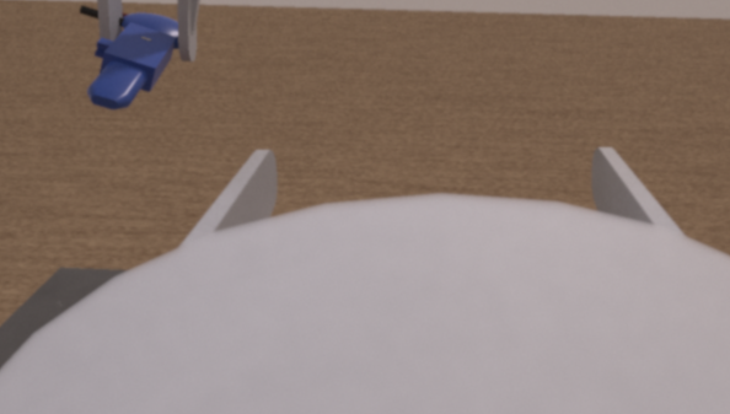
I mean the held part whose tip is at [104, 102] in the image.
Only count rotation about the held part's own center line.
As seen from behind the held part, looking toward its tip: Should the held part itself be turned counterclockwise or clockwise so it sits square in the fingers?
Clockwise
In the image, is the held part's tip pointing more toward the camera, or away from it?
Toward
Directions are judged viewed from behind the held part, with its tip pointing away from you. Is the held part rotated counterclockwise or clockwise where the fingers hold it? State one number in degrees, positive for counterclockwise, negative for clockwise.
17
